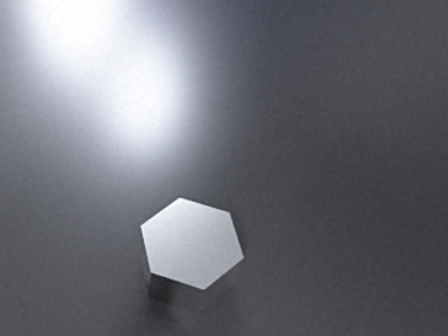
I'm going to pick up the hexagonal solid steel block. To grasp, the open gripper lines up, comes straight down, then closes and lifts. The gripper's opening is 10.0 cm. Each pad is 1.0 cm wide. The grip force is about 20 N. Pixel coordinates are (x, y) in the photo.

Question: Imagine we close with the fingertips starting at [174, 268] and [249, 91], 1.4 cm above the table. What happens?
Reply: A finger hits the hexagonal solid steel block on the way in.
